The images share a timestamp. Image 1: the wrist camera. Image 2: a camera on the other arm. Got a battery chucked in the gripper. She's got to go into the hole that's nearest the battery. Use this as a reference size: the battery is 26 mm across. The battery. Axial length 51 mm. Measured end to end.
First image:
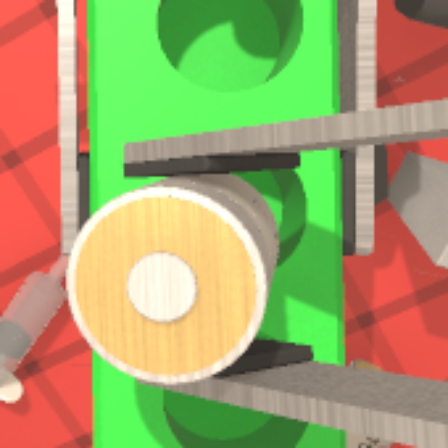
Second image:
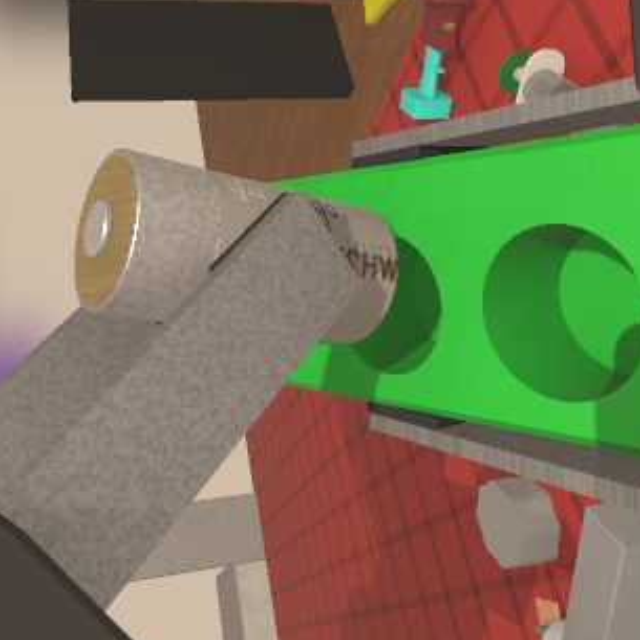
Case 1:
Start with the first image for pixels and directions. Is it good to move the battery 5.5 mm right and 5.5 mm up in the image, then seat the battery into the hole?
No. Swing the battery's rear end 12.4° right and 4.3° up in the image, pivoting on its tip. Then make that move, and guide it straight in.
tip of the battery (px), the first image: [204, 240]
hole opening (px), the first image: [232, 209]
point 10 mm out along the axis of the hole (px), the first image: [241, 210]
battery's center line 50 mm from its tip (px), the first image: [162, 286]
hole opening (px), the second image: [385, 303]
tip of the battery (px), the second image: [351, 274]
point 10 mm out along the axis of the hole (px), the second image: [345, 309]
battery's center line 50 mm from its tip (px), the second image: [102, 229]
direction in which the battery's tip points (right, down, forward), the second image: [0.83, 0.18, 0.52]
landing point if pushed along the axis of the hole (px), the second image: [362, 273]
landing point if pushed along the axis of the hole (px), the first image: [202, 239]
